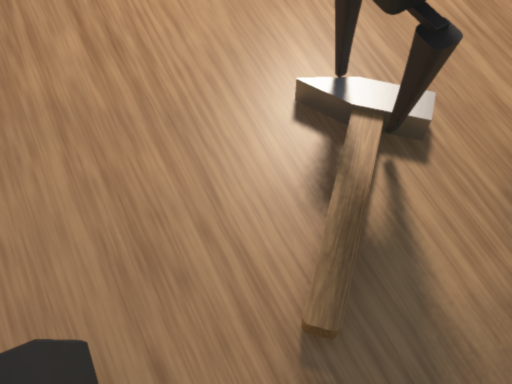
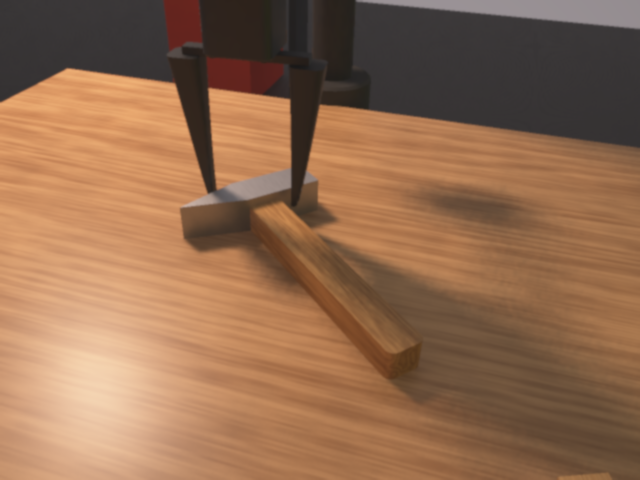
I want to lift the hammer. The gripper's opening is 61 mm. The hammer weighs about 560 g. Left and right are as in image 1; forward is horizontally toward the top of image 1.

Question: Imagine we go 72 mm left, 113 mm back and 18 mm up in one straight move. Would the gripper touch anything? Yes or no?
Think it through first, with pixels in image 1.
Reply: Path of the gripper's tip: [365, 101] to [277, 220]
Height above the table: 20 mm to 38 mm
After 7 mm, a finger hits the hammer at [334, 81].
Answer: Yes
